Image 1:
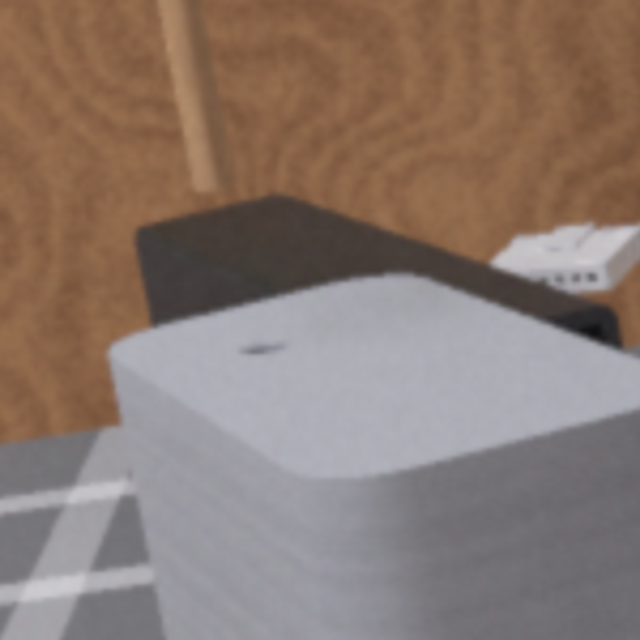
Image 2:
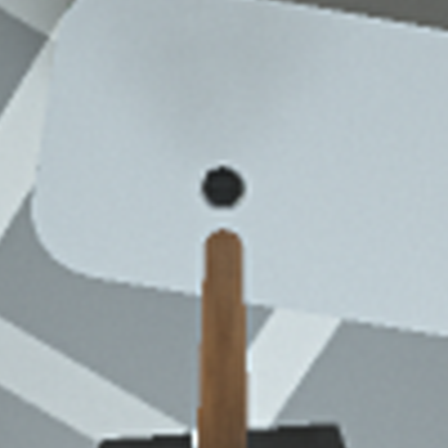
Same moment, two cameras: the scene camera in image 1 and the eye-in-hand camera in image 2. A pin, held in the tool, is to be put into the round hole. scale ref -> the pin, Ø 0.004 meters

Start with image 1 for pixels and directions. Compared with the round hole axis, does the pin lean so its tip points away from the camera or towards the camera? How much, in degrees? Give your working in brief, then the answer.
If it were straight, the pin would be seen about 81° from end-on
It's seen about 81° from end-on
Its rear end leans 81 - 81 = 0°
Answer: 0°
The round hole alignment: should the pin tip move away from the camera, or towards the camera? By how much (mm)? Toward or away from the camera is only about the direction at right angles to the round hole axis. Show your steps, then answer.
Image 1: tip at (215, 186), round hole at (266, 346)
Image 2: tip at (223, 248), round hole at (222, 187)
Let g be the gap along the axis, d the offset away from image 1's camera, and s the offset to the right in image 1
s ≈ -1.8 mm
In image 1 it looks 16.0 mm out along the axis: 0.98 g + 0.22 d = 16.0
In image 2 it looks 0.1 mm across the axis (right is positive): -0.9 d + 0.43 s = 0.1
Solving: g = 16.5 mm, d = -1.0 mm
Answer: 1.0 mm away
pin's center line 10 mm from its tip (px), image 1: (195, 85)
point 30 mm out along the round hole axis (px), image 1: (207, 46)
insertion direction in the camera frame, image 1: [0.20, 0.97, 0.11]
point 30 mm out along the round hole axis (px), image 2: (222, 266)
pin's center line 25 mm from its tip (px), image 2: (223, 325)
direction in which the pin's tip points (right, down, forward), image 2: [0.00, -0.31, 0.95]
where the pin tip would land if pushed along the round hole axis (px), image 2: (223, 206)
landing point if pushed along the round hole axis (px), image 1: (248, 352)
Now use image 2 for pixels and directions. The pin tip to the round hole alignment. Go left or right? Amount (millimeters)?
0.1 mm left
